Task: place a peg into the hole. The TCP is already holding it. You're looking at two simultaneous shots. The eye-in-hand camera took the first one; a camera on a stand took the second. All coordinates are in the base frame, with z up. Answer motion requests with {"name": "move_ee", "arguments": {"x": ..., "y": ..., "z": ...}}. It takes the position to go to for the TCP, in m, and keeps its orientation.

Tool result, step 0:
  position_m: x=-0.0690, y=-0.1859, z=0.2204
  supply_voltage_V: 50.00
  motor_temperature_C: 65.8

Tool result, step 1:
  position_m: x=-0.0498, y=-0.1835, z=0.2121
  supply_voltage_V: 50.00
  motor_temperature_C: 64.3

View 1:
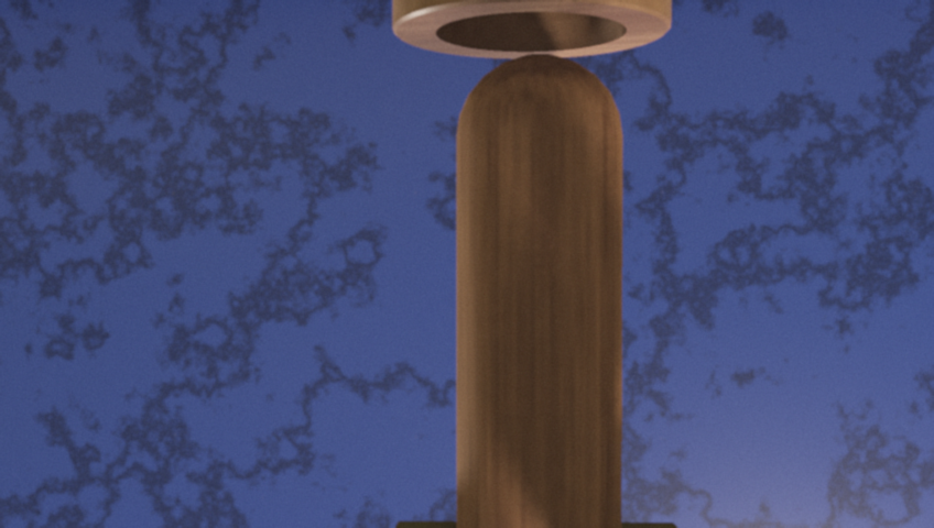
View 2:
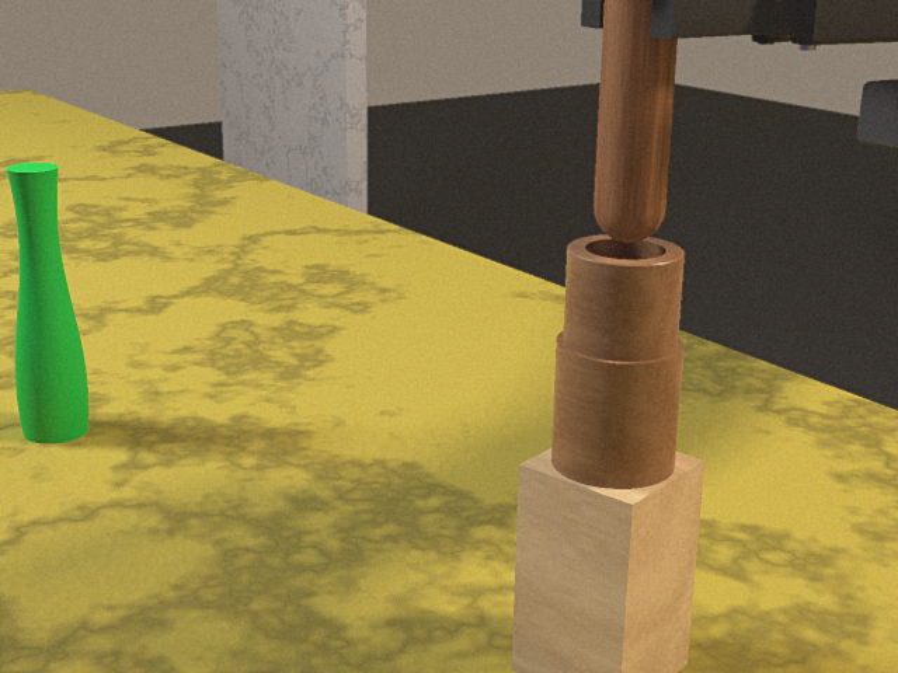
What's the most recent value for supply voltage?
50.00 V
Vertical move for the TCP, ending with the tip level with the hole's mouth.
{"name": "move_ee", "arguments": {"x": -0.0498, "y": -0.1835, "z": 0.2093}}
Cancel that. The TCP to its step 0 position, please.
{"name": "move_ee", "arguments": {"x": -0.0690, "y": -0.1859, "z": 0.2204}}
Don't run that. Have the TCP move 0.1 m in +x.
{"name": "move_ee", "arguments": {"x": 0.0502, "y": -0.1835, "z": 0.2121}}
